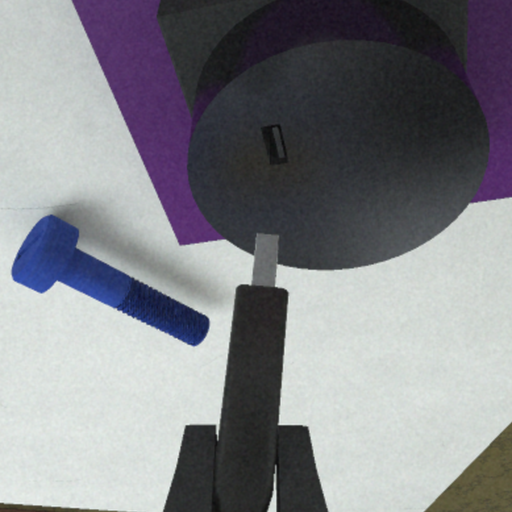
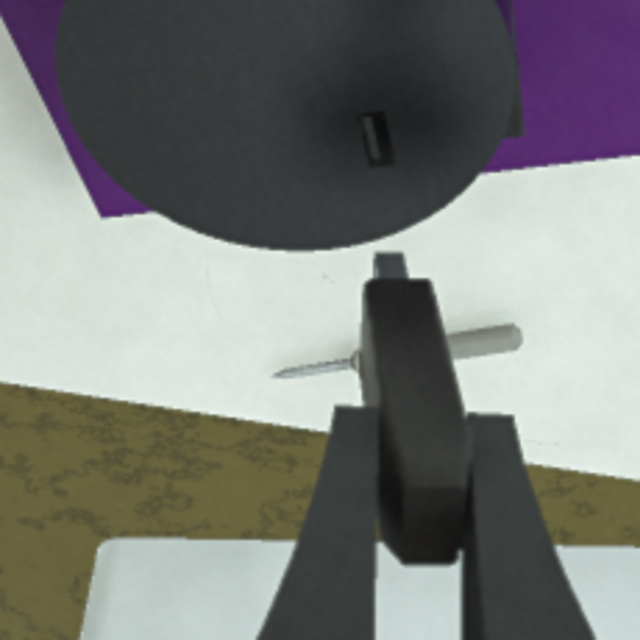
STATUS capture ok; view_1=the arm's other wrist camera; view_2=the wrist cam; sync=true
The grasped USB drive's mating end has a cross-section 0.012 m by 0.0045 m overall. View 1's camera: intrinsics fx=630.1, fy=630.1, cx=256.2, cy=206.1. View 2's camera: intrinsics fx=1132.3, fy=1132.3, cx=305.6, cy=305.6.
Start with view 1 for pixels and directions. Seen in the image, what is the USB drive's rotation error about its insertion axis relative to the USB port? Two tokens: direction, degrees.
clockwise 13
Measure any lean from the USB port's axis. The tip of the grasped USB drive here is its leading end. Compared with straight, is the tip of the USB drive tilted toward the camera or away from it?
The tip is tilted 17° toward the camera.
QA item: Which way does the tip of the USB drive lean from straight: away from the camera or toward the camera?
The tip leans 17° toward the camera.
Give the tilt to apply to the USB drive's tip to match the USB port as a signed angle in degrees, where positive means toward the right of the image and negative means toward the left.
-6°
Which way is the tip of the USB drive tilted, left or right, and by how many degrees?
Right, 6 degrees
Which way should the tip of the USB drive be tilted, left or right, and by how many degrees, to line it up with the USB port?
Left, 6 degrees
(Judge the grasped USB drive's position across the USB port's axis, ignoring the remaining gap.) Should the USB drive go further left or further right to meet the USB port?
right
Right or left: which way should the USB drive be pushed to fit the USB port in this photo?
It should be pushed to the right.
